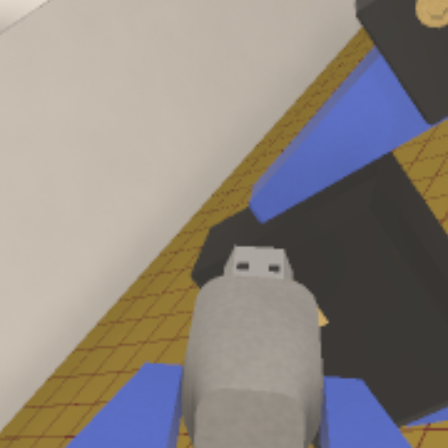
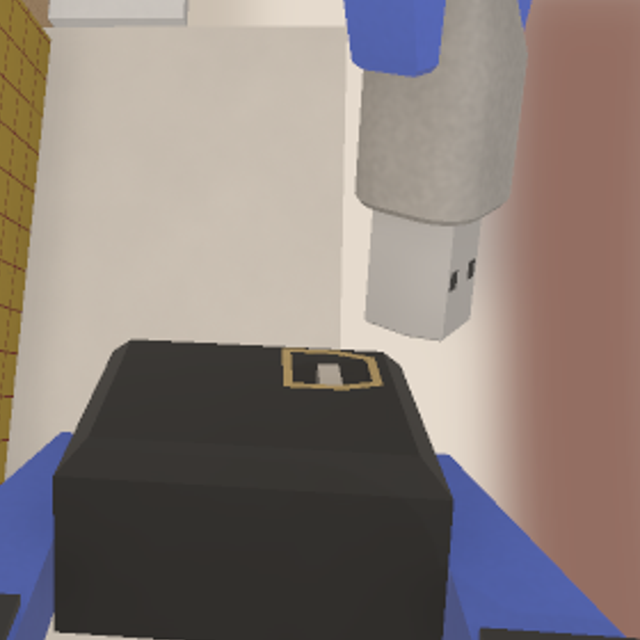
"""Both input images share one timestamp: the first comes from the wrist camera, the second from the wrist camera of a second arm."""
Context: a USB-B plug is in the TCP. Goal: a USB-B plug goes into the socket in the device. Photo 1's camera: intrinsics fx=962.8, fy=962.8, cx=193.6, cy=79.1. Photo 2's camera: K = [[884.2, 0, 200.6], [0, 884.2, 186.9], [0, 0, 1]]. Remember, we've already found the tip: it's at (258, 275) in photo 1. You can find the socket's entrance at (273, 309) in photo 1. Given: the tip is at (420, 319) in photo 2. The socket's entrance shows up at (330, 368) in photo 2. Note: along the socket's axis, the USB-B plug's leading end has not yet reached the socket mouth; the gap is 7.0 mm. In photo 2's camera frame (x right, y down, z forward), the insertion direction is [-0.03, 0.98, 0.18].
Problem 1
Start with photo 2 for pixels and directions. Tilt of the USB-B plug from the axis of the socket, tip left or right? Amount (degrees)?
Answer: 0.8 deg left
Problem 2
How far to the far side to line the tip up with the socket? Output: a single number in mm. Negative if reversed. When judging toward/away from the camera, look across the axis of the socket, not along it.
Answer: 3
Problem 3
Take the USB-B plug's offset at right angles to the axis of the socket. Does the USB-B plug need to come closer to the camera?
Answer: No.
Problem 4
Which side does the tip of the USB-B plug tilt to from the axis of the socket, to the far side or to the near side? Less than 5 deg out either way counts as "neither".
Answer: Far side
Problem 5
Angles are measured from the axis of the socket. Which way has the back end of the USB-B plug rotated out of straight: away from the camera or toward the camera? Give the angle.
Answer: Toward the camera, 8.3°
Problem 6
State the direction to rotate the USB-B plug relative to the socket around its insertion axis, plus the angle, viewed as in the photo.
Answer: counterclockwise, 36.8°
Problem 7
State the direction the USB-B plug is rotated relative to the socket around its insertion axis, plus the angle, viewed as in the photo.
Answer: clockwise, 36.8°
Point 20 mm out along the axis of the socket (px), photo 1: (249, 408)
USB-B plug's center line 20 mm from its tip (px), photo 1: (253, 364)
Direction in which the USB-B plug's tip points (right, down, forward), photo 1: [0.09, -0.24, 0.97]
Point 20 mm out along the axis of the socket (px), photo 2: (341, 173)
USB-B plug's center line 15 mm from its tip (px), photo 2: (434, 168)
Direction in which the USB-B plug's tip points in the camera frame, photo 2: [-0.01, 0.95, 0.32]
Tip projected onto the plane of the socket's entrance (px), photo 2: (415, 389)
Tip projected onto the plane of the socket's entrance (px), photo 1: (266, 247)
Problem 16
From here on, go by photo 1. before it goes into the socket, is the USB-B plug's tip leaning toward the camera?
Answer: no
